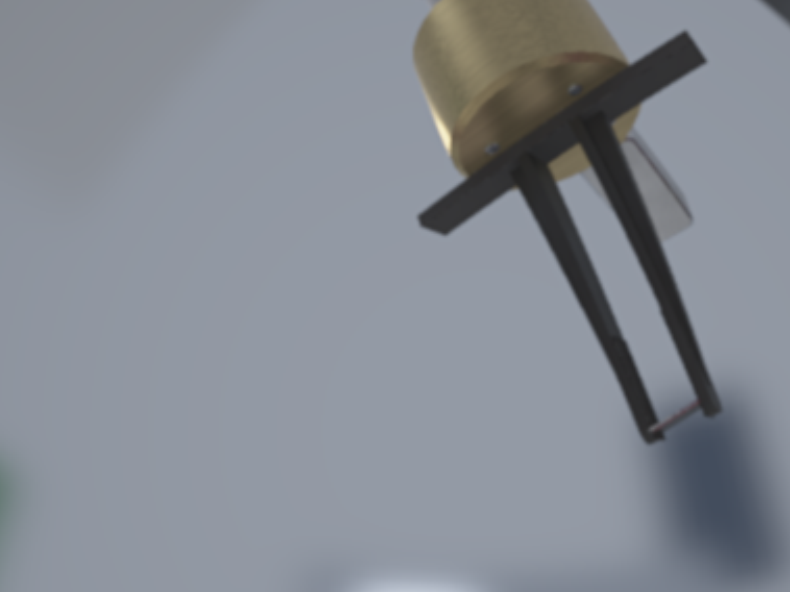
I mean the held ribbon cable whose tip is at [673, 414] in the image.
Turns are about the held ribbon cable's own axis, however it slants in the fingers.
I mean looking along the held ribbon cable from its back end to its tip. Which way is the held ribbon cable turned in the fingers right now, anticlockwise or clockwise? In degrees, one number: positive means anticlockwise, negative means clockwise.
-8
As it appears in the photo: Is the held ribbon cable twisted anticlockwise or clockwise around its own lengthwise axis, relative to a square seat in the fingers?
anticlockwise
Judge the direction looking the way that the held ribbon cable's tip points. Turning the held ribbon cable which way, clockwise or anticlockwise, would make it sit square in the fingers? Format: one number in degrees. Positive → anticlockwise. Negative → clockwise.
8
